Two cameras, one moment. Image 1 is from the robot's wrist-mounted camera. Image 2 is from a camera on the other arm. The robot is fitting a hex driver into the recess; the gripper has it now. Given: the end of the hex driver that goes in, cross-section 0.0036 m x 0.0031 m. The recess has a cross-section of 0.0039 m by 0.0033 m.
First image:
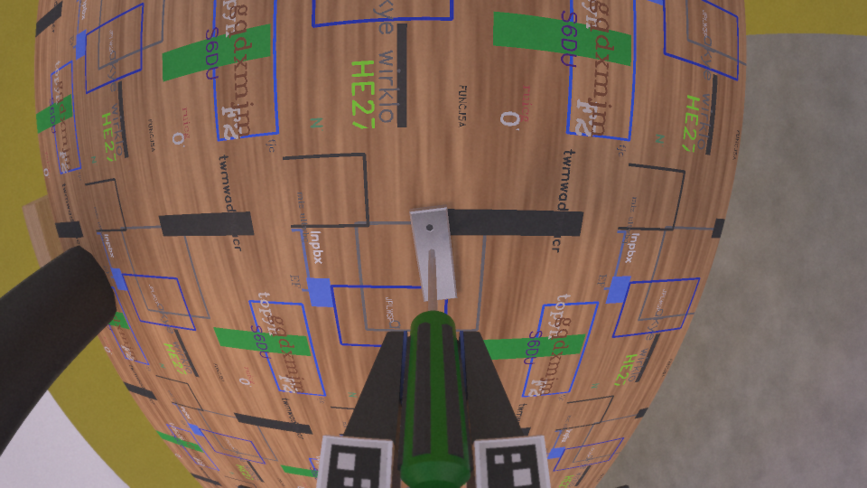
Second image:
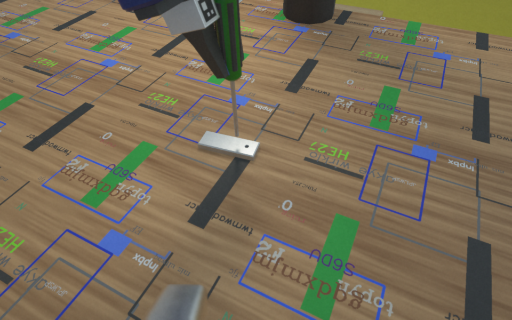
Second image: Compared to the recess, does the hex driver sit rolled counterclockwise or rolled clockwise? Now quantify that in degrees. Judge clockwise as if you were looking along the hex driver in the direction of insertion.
Unclear from this view: somewhere between 21° clockwise and 14° counterclockwise. A closer look or another angle would help.

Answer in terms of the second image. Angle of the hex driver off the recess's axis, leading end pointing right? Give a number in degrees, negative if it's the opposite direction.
0

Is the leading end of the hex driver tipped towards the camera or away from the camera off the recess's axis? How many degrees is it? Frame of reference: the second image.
0°

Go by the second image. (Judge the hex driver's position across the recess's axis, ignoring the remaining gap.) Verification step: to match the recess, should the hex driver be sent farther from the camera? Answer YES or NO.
NO

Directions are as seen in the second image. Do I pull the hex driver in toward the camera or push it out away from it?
Pull it in toward the camera, 3.5 mm.

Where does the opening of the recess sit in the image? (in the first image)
(429, 228)

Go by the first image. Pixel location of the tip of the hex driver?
(431, 251)

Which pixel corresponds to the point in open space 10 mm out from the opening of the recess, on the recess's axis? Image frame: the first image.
(429, 235)

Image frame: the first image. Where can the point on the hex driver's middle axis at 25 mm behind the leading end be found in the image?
(432, 276)

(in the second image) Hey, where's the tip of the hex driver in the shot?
(237, 135)

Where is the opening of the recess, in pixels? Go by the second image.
(246, 146)

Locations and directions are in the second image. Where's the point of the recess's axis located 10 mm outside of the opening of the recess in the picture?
(246, 138)

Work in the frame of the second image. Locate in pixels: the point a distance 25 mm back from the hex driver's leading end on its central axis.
(235, 113)

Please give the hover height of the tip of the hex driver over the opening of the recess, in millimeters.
10.5

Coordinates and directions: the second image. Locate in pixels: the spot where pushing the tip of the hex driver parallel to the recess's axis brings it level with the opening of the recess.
(237, 144)

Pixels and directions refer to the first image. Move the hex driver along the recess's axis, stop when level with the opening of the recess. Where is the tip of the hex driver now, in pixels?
(431, 243)

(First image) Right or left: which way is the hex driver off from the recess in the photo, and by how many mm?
Right, 1.0 mm
